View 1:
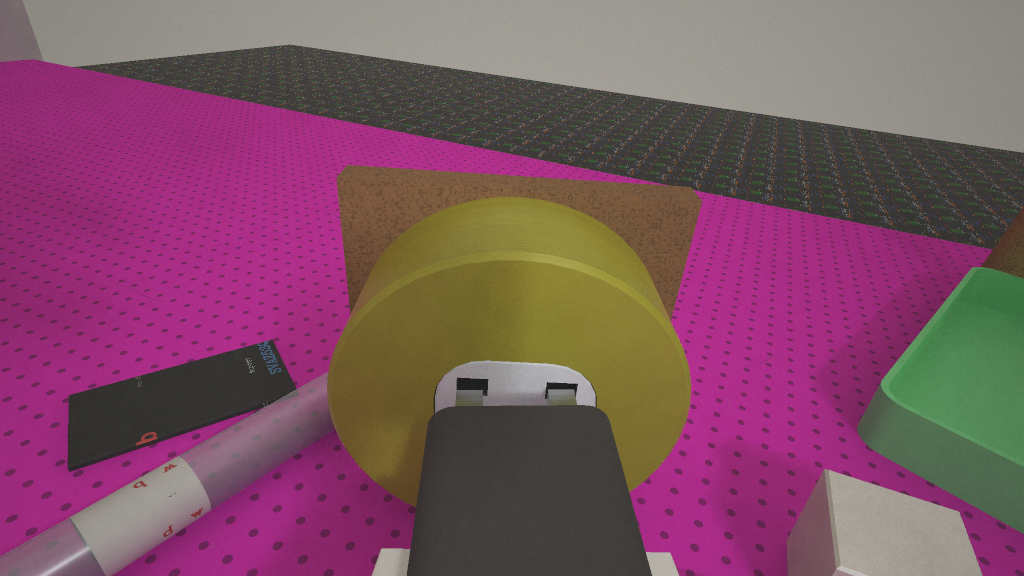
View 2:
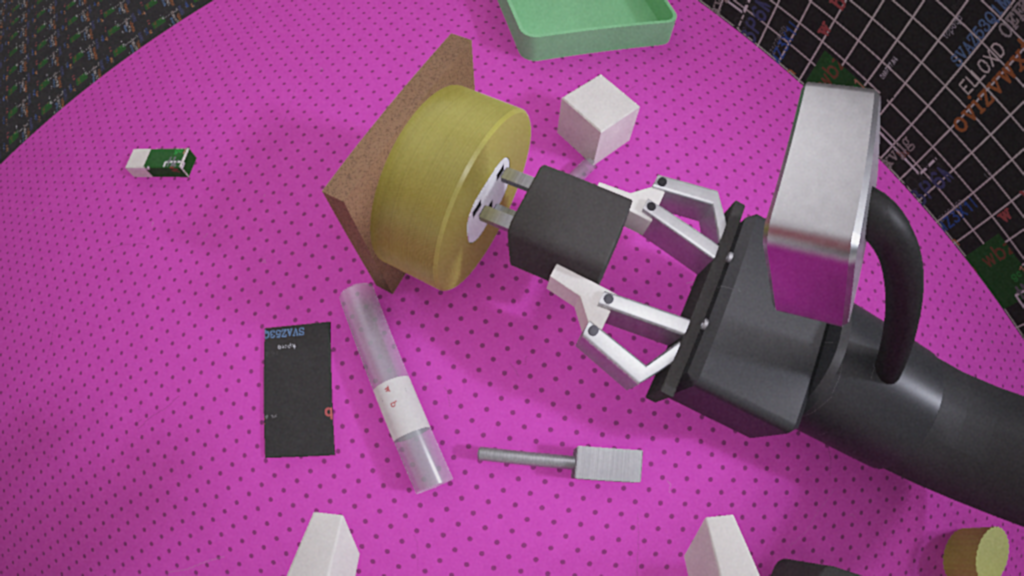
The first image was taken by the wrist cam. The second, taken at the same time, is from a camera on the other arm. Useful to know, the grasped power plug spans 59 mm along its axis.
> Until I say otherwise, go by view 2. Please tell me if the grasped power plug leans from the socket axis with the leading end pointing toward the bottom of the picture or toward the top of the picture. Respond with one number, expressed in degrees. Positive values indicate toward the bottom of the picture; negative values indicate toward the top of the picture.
2

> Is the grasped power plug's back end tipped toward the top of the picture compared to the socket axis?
Yes

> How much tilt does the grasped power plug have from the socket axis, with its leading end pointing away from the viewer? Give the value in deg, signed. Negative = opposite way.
0

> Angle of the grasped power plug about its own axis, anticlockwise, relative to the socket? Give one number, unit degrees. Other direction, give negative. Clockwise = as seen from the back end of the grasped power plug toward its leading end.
3

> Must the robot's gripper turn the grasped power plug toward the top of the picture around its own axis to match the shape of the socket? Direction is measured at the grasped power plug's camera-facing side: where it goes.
Yes

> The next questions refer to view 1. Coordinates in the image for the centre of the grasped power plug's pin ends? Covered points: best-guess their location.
[514, 423]

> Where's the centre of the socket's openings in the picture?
[514, 417]

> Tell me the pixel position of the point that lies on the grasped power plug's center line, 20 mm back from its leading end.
[517, 488]

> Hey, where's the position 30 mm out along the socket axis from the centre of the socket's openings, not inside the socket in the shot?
[514, 521]

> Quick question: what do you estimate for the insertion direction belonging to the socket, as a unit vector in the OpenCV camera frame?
[0.00, -0.51, 0.86]

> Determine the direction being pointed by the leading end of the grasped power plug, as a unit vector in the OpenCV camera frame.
[-0.04, -0.49, 0.87]

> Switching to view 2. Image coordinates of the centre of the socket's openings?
[489, 201]

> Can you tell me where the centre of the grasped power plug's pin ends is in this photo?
[493, 202]

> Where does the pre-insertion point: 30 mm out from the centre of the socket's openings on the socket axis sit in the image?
[547, 227]

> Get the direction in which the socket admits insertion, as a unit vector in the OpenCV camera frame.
[-0.89, -0.43, 0.16]

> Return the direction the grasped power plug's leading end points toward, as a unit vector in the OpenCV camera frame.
[-0.90, -0.39, 0.17]

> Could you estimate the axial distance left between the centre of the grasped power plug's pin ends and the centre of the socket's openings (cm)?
0.24

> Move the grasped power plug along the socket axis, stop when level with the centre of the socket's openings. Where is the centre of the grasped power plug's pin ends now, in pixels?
[489, 200]

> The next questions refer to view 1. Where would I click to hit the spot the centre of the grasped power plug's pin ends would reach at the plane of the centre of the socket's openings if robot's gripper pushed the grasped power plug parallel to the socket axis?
[514, 417]
